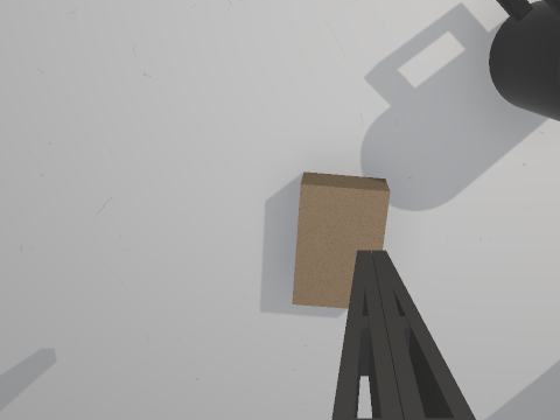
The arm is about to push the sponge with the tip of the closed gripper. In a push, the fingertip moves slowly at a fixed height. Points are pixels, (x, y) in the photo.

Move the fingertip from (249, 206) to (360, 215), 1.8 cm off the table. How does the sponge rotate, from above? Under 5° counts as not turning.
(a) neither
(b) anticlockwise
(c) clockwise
c
